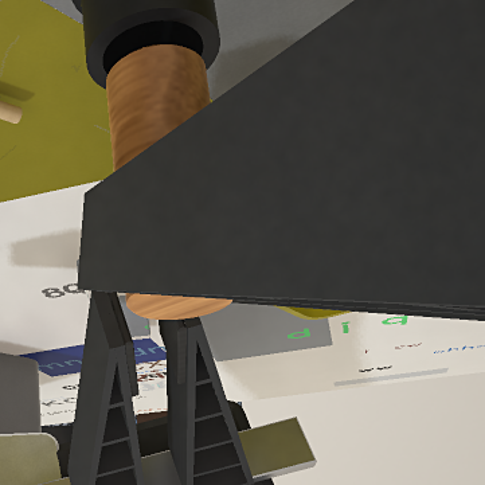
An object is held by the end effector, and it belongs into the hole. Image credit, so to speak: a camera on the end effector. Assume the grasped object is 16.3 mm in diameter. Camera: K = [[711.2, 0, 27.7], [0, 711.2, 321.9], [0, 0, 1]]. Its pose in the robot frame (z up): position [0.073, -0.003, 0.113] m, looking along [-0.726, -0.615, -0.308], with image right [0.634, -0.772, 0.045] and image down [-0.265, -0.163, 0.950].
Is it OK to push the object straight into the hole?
Yes. It's lined up and straight, so guide it straight in.

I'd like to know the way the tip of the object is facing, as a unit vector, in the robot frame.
[0.00, 0.00, -1.00]

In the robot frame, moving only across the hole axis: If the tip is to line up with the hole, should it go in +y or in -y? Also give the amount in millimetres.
0 mm

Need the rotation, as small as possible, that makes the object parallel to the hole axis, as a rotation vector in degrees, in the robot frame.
[0, 0, 0]
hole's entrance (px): (152, 55)
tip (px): (154, 74)
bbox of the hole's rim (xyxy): [102, 20, 203, 87]
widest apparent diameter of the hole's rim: 102 px
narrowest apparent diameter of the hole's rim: 64 px
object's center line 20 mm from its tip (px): (167, 181)
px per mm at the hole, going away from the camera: 3.8
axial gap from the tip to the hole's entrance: 4 mm
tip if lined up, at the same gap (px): (154, 74)
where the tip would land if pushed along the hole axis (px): (152, 55)
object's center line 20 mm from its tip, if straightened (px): (167, 181)
